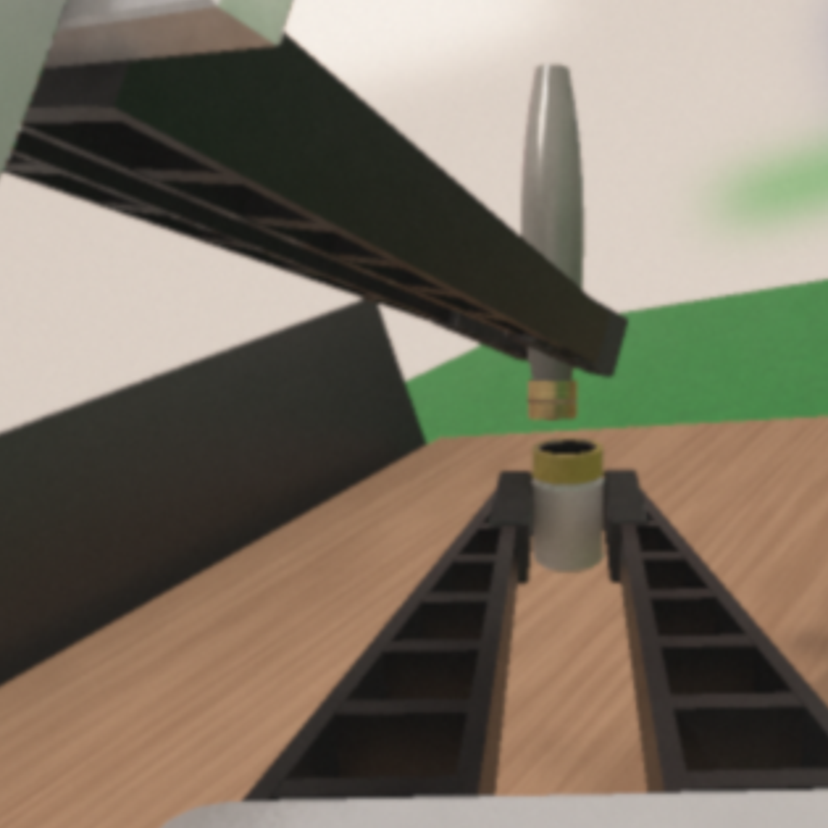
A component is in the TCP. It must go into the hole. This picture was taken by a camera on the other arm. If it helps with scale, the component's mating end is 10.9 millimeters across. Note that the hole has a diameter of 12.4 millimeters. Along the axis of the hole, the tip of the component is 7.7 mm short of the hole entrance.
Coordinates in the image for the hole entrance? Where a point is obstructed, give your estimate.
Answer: (567, 447)

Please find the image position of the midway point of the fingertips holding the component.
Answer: (570, 339)

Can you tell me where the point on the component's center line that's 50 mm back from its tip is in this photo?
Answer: (552, 191)

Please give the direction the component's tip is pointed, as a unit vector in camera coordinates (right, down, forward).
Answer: [0.00, 1.00, 0.02]

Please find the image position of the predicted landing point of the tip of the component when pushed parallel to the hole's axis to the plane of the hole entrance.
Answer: (552, 451)

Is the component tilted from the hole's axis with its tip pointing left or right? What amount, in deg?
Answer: left, 1°

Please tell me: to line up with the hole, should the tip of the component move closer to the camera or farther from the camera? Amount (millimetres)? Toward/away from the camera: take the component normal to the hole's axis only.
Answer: Unclear from this view: probably between 0 mm and 10 mm farther. A closer look or another angle would help.

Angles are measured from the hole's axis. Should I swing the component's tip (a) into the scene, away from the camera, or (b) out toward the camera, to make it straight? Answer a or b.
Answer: a

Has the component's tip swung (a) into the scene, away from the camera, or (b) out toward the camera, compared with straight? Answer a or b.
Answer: b
